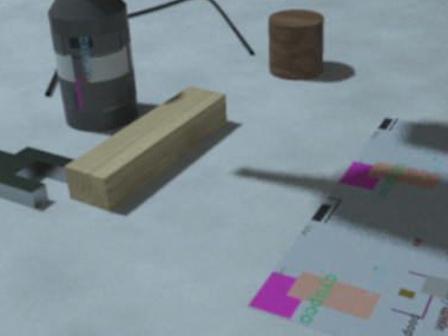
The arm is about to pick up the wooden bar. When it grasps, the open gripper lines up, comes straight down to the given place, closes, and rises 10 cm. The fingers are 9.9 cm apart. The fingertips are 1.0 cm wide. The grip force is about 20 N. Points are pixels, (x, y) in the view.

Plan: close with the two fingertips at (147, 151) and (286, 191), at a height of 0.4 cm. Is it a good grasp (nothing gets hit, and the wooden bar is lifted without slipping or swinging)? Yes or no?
No
